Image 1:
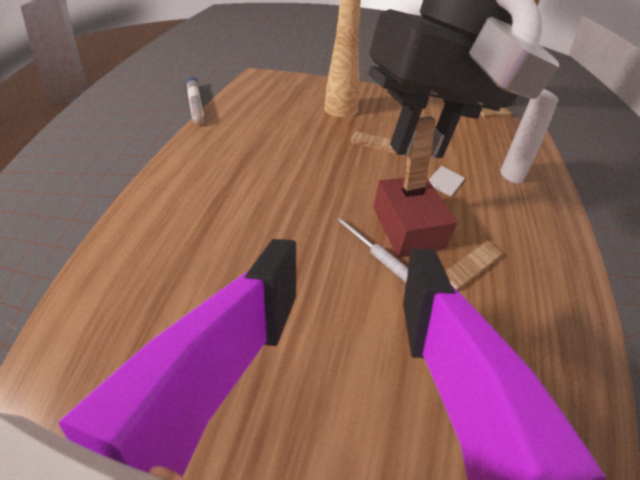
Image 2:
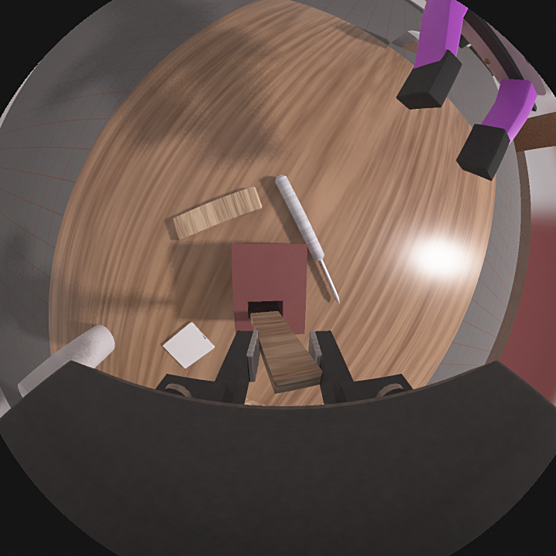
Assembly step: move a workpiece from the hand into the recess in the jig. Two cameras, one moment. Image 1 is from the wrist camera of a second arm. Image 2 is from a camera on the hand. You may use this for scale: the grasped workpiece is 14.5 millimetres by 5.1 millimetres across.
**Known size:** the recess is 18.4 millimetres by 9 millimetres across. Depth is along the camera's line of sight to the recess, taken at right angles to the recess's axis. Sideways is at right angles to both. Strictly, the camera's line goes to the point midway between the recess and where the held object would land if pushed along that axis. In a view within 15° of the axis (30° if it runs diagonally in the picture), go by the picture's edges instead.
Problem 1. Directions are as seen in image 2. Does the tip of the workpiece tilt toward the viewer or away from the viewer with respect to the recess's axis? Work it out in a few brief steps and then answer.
Tip at x=264, y=316
50 mm back along its center line: x=294, y=374
If it were straight, that would be at x=277, y=373
The difference has a component of 5.3 px away from the viewer
At about 2.52 px/mm, that's 5.3 / 2.52 = 2.1 mm
Its tail end leans asin(2.1 / 50) = 2° that way, so its tip points toward the viewer
So: toward
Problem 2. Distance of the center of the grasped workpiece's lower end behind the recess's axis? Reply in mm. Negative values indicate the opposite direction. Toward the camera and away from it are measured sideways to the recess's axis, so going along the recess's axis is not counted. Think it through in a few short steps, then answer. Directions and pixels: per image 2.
Image 2: tip at x=264, y=316, recess at x=265, y=309
Image 1: tip at x=414, y=187, recess at x=415, y=191
Let g be the gap along the axis, d the offset away from image 2's camera, and s the offset to the right in image 2
s ≈ -1.4 mm
In image 2 it looks 3.2 mm out along the axis: 0.33 g + 0.94 d + 0.02 s = 3.2
In image 1 it looks 2.6 mm out along the axis: 0.79 g + 0.42 d - 0.45 s = 2.6
Solving: g = 0.8 mm, d = 3.1 mm
So: 3.1
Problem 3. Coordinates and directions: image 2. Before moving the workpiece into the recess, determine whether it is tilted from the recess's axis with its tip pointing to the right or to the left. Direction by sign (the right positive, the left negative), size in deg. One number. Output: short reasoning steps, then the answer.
Tip at x=264, y=316
50 mm back along its center line: x=294, y=374
If it were straight, that would be at x=277, y=373
The difference has a component of 16.6 px to the right
At about 3.33 px/mm, that's 16.6 / 3.33 = 5.0 mm
Its tail end leans asin(5.0 / 50) = 6° that way, so its tip points to the left
So: -6
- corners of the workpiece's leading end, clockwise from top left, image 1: x=405, y=187, x=421, y=184, x=423, y=187, x=407, y=190
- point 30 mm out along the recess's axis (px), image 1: x=425, y=156
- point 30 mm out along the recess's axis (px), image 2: x=271, y=334
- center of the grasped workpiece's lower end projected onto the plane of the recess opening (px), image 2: x=264, y=315
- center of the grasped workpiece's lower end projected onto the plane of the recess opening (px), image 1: x=414, y=188
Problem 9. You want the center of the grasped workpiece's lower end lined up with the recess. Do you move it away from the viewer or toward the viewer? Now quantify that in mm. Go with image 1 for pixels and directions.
toward, 3.2 mm
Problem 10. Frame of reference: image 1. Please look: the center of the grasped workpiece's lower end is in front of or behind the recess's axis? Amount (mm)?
behind, 3.2 mm
